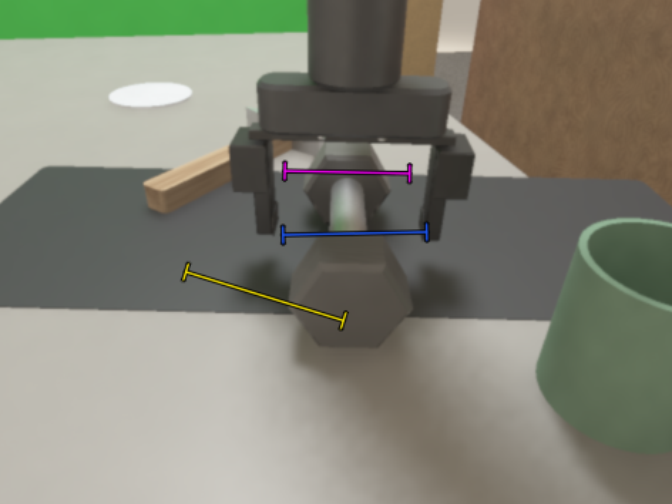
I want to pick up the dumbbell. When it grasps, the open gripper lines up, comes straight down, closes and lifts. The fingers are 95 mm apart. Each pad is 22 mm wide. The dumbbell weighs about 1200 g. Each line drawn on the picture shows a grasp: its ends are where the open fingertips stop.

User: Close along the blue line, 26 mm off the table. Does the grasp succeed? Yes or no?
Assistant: Yes
